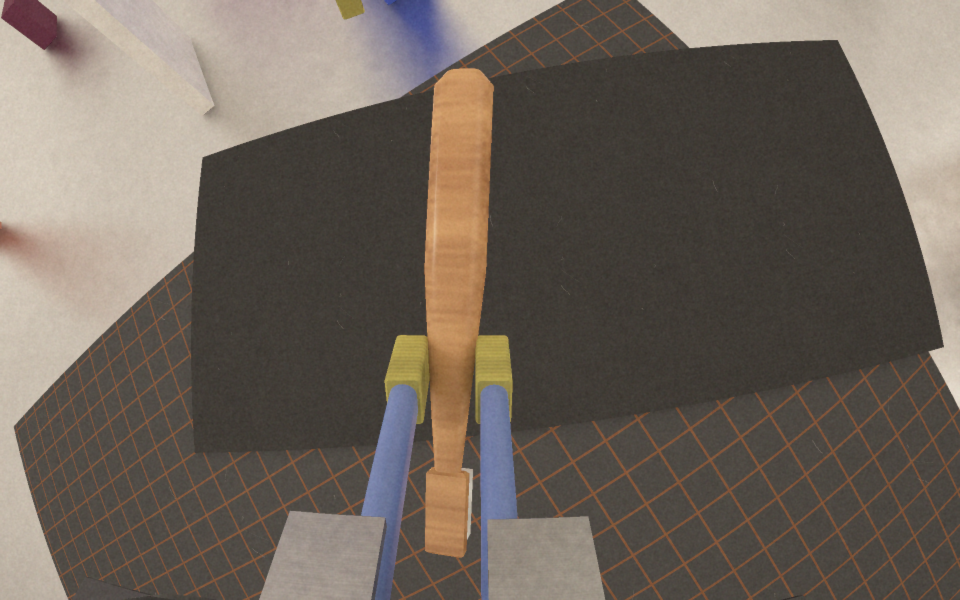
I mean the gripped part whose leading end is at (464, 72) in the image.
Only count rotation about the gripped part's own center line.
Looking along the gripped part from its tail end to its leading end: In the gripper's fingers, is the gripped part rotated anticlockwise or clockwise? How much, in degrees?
anticlockwise, 12°
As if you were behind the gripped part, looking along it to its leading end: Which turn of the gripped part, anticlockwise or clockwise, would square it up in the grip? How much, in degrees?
clockwise, 12°
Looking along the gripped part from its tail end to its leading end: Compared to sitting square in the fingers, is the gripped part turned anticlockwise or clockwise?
anticlockwise
